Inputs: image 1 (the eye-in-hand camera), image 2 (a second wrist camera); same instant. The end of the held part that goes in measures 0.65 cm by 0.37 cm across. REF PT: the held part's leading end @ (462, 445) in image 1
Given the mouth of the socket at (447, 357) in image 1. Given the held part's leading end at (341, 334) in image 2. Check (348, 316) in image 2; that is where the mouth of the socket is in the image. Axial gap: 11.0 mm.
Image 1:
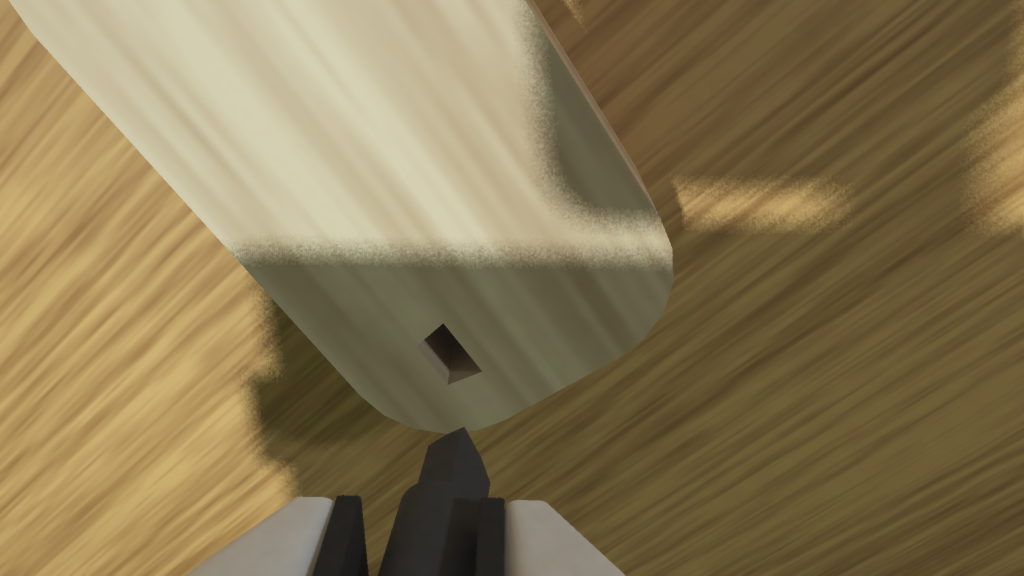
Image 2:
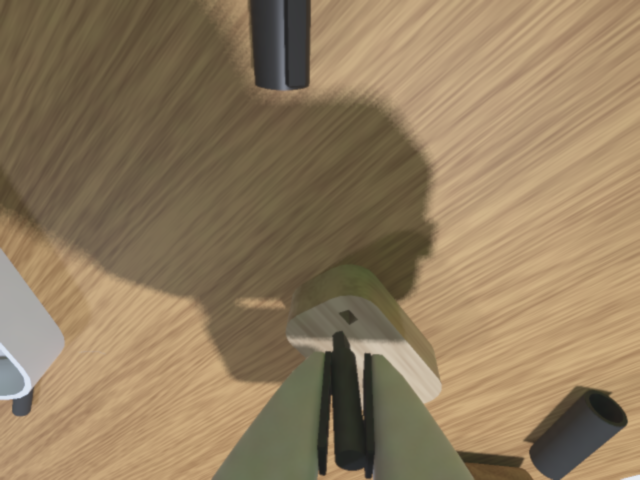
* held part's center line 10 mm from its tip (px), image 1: (443, 525)
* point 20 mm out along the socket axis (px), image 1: (426, 484)
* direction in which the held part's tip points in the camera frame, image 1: [0.10, -0.49, 0.87]
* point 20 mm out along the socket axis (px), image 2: (347, 364)
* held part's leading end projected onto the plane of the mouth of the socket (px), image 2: (342, 310)
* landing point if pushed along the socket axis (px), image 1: (469, 381)
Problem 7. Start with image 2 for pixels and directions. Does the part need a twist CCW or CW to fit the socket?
It needs an 11° twist CCW.
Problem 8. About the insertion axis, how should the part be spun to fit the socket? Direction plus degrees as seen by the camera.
CCW 11°
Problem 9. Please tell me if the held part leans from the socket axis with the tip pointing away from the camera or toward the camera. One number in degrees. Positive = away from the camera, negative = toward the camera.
3
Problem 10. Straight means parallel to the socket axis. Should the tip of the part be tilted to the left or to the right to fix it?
The tip should be tilted to the right.
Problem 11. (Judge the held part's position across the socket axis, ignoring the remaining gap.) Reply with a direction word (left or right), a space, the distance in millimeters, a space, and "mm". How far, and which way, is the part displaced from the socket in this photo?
left 2.3 mm
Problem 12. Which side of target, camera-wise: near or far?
Near.
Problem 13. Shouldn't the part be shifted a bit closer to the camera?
No
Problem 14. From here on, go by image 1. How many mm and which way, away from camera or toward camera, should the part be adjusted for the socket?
2.7 mm toward the camera.
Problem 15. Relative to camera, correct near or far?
Near
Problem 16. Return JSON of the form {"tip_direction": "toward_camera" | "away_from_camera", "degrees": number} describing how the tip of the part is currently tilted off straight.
{"tip_direction": "toward_camera", "degrees": 4}
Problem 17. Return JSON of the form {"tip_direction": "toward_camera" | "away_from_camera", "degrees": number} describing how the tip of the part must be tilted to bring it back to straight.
{"tip_direction": "away_from_camera", "degrees": 4}
